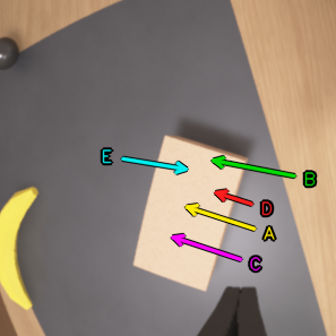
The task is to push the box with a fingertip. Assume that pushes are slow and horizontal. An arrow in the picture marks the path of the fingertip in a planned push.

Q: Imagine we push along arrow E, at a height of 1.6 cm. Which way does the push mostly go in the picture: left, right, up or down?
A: right

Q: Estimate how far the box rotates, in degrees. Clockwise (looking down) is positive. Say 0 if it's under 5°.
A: 21
